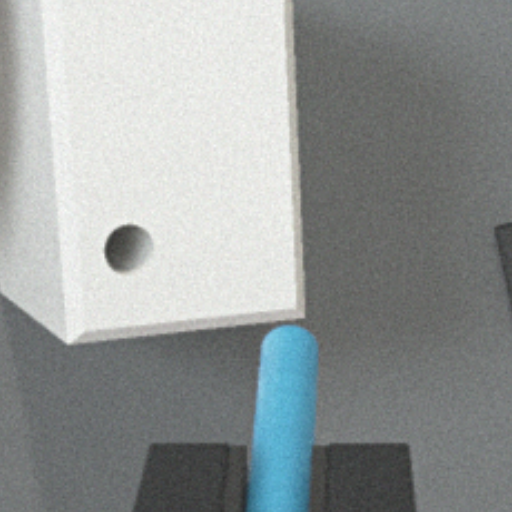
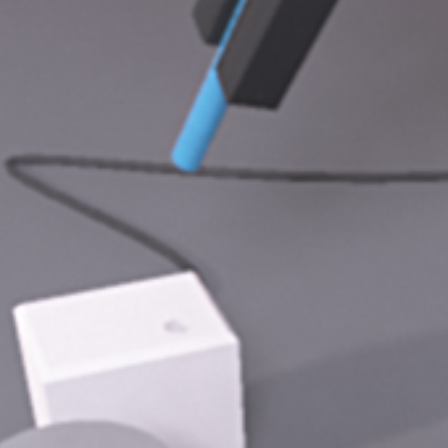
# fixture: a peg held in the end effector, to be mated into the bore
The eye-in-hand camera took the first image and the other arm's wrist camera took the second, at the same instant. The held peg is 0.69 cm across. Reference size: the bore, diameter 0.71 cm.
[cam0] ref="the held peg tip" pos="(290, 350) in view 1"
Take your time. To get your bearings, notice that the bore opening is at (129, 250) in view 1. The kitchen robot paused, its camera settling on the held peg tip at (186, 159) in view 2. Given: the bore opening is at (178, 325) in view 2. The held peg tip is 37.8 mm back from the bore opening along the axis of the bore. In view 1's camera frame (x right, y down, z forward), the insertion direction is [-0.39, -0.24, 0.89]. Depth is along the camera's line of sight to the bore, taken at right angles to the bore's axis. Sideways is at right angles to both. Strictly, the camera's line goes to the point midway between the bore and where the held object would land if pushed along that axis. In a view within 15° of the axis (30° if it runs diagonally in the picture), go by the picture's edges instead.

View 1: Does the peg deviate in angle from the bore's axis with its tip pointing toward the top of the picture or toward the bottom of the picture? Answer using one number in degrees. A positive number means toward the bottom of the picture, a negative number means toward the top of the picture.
-27
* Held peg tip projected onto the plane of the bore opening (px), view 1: (195, 299)

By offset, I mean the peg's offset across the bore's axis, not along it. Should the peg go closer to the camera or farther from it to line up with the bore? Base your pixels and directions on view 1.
Closer
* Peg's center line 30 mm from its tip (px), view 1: (280, 493)
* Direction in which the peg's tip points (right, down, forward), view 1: [0.00, -0.56, 0.83]
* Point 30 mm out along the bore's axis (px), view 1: (196, 284)
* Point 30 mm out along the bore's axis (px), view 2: (167, 213)
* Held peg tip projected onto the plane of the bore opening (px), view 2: (197, 302)

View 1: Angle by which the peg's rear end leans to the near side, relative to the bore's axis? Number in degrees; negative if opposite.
+10

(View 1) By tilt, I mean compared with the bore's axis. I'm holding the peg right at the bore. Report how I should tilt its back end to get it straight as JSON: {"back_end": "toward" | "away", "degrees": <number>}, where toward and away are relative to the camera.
{"back_end": "away", "degrees": 10}
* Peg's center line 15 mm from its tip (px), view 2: (209, 110)

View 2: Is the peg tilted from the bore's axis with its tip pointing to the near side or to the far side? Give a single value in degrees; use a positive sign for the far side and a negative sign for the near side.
+18
